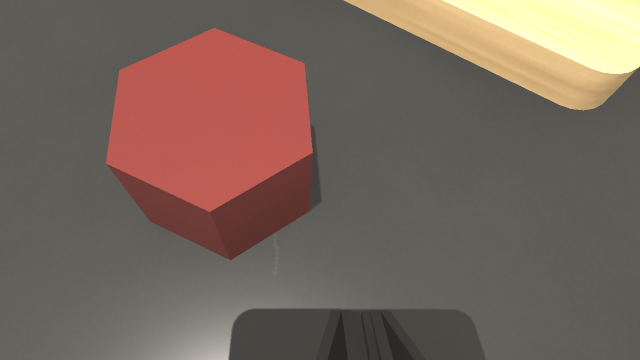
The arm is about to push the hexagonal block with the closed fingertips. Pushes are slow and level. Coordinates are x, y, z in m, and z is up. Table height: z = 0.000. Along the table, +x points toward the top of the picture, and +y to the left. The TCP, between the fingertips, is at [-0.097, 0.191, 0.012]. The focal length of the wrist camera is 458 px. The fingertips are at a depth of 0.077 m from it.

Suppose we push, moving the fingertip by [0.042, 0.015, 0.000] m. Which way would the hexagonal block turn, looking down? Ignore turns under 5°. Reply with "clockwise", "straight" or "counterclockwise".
counterclockwise
